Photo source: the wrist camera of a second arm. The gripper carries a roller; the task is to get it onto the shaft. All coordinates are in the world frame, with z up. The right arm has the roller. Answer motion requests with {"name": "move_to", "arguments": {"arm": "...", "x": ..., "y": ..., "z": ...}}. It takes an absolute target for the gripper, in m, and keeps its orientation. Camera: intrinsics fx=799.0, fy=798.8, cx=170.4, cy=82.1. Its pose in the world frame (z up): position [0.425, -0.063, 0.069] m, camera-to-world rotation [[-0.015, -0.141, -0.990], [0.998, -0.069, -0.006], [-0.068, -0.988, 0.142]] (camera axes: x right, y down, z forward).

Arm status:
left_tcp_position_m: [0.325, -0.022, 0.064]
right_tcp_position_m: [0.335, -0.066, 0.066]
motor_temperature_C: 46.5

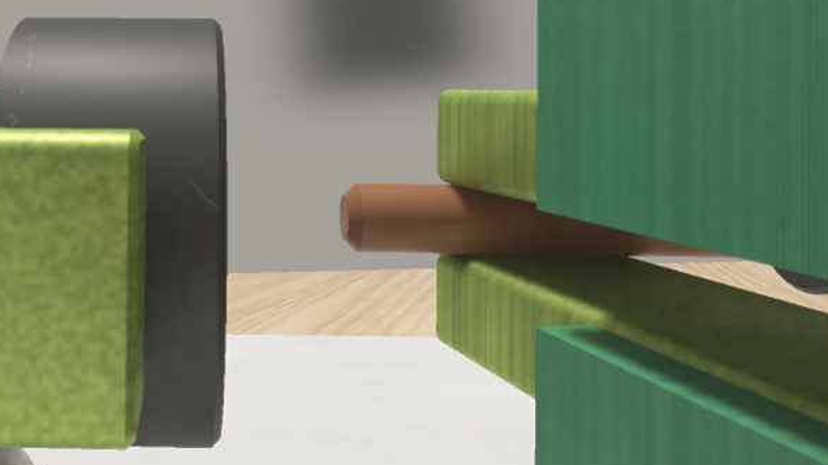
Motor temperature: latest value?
46.5 C
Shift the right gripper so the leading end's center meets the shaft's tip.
{"name": "move_to", "arguments": {"arm": "right", "x": 0.329, "y": -0.051, "z": 0.066}}
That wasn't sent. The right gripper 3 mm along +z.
{"name": "move_to", "arguments": {"arm": "right", "x": 0.335, "y": -0.066, "z": 0.069}}
